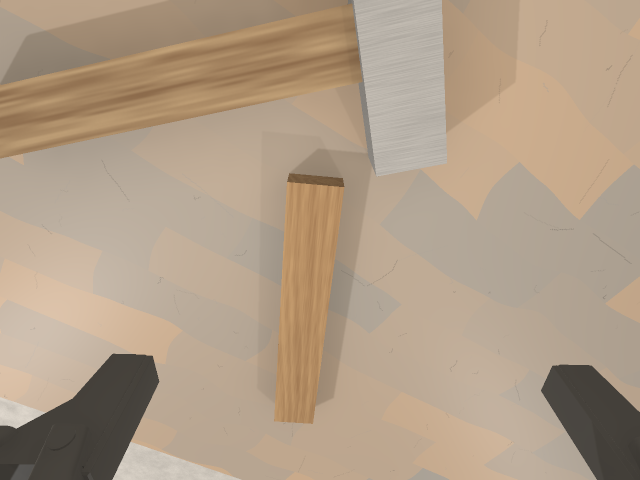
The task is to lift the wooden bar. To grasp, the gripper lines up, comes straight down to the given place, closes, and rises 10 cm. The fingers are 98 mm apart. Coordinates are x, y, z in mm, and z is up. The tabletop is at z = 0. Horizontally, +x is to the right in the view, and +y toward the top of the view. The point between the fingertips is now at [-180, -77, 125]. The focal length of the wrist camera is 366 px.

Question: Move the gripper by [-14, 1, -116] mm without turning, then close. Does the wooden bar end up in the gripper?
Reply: Yes
